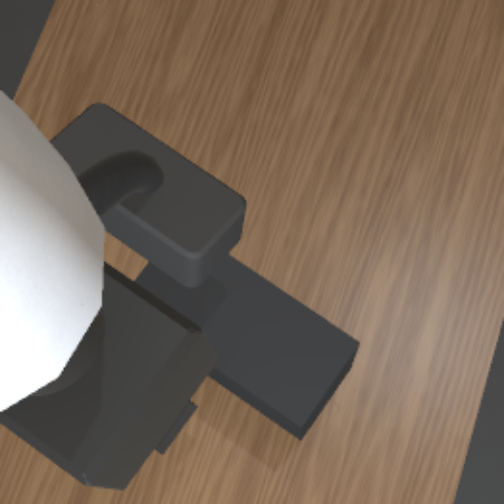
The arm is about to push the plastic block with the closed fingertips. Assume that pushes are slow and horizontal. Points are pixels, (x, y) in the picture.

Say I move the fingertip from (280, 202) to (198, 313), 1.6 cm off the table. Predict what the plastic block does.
It slides, and turns counterclockwise by about 25° (seen from above).
